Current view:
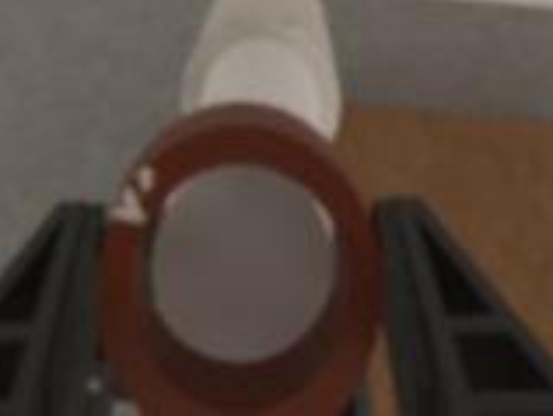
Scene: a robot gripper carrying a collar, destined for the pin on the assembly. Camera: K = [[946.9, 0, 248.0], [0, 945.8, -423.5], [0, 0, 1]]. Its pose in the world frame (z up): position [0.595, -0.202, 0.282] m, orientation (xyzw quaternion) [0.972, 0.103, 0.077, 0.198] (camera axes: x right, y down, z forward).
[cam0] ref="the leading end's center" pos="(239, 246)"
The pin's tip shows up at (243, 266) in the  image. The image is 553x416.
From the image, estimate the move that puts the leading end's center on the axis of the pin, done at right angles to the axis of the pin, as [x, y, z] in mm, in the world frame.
[0.5, -1.9, 1.6]

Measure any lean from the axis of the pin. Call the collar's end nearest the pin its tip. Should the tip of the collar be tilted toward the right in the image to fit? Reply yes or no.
yes

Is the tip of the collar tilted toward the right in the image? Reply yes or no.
no

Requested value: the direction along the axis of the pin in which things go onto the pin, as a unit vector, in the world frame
[0.27, -0.58, -0.77]

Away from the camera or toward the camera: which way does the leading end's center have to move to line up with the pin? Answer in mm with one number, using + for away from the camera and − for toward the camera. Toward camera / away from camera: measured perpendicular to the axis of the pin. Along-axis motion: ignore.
2.5

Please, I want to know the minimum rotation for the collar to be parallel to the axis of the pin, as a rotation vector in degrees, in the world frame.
[0, -2, 2]

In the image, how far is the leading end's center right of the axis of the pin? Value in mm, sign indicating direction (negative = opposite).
-0.6

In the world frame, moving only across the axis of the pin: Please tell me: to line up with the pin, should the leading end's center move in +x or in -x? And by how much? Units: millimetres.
+x, 0.5 mm
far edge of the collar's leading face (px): (223, 401)
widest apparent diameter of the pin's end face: 210 px
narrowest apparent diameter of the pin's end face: 181 px
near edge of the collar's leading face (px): (255, 101)
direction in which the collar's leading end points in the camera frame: [-0.01, 0.26, 0.97]
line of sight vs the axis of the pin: 21°
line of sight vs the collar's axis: 20°
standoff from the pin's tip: 2.0 mm
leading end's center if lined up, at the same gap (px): (242, 275)
